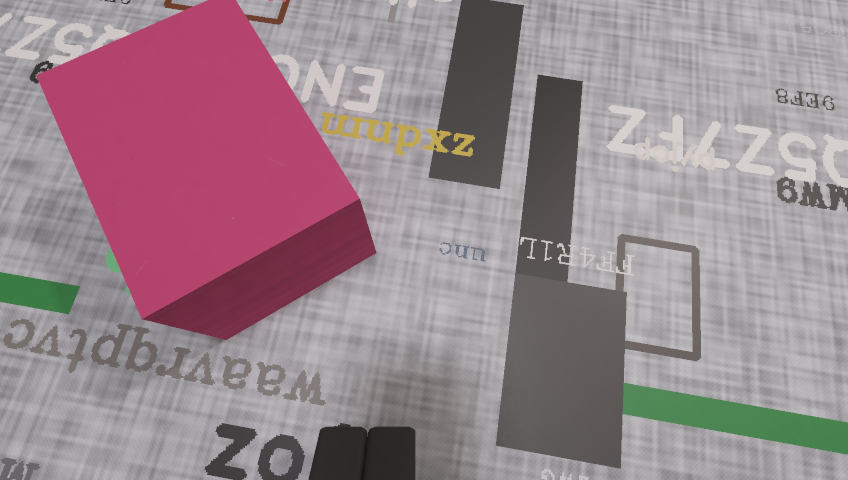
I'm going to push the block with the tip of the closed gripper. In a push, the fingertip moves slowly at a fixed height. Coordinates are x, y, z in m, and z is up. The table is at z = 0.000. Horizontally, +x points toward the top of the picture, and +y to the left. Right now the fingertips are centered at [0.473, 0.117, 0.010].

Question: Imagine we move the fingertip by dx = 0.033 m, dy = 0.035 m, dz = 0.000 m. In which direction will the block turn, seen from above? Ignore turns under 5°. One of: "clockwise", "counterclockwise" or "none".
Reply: clockwise
